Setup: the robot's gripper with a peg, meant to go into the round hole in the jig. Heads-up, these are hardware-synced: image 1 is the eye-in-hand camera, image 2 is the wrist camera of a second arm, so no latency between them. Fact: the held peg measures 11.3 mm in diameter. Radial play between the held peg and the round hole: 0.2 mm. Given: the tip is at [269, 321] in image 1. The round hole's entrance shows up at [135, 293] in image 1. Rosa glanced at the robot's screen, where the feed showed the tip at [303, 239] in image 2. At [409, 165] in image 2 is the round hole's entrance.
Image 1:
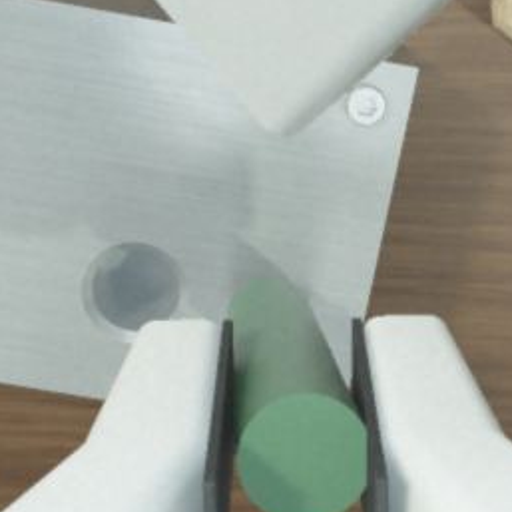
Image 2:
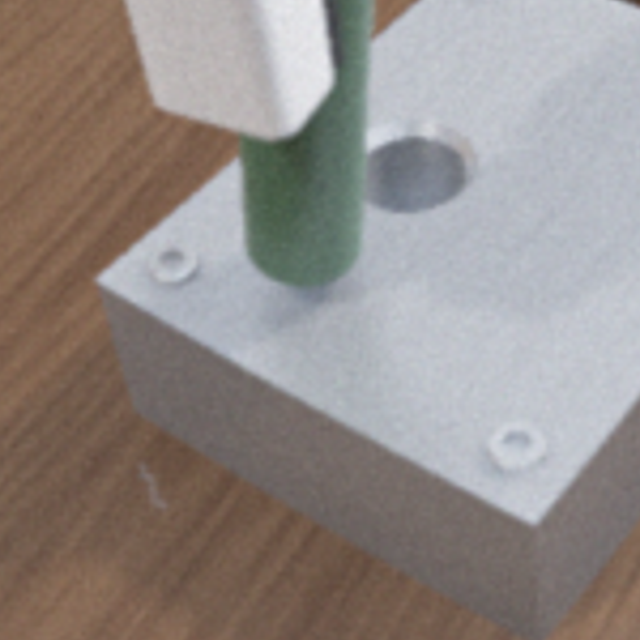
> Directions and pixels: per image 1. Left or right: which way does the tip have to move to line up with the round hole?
Left
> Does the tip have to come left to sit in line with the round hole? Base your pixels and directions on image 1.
Yes
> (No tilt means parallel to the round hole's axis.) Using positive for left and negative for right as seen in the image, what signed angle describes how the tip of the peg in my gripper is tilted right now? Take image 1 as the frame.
2°
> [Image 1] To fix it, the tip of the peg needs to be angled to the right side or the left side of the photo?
It needs to be angled to the right side.
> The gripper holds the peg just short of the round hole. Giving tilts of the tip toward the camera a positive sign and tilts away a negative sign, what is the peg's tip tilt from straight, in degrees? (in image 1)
-10°
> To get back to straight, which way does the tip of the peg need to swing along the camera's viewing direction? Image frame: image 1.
Toward the camera
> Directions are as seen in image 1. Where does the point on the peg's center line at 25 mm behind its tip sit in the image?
[281, 368]
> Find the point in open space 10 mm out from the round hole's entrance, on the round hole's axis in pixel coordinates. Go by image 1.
[126, 321]
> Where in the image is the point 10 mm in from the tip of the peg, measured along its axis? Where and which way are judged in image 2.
[303, 171]
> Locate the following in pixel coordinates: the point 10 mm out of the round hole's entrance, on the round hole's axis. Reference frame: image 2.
[401, 90]
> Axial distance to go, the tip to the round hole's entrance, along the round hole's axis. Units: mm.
4.9 mm
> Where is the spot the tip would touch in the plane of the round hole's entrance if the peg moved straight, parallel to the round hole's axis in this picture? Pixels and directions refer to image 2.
[309, 274]
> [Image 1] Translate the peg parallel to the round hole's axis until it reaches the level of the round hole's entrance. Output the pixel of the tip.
[269, 307]
